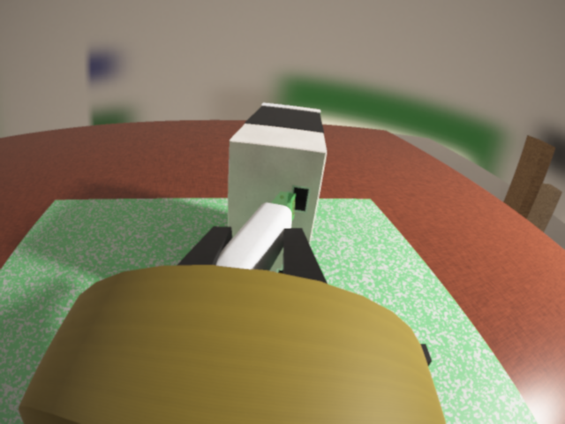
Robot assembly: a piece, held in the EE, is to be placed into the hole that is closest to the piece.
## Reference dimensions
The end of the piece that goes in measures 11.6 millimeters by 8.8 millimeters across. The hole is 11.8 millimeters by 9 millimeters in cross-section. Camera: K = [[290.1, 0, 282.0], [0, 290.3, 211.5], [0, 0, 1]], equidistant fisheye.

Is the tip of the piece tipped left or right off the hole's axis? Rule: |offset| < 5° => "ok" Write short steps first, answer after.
Tip at (287, 204)
30 mm back along its center line: (261, 240)
If it were straight, that would be at (281, 244)
The difference has a component of 20.5 px left
At about 2.83 px/mm, that's 20.5 / 2.83 = 7.2 mm
Its rear end leans asin(7.2 / 30) = 14° that way, so its tip points right
=> Right
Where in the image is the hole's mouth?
(299, 199)
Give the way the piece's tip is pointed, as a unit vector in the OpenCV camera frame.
[0.32, -0.46, 0.83]
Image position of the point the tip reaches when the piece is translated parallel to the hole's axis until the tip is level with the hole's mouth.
(288, 196)
